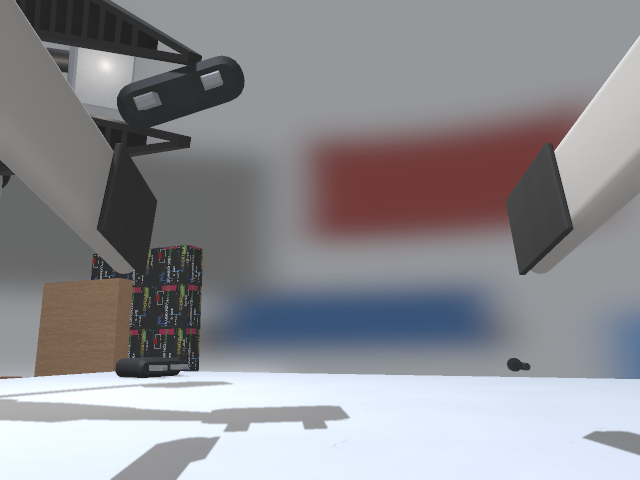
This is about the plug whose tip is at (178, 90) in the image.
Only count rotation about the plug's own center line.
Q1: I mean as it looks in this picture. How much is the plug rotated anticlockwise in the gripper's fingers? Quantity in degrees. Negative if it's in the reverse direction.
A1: 29
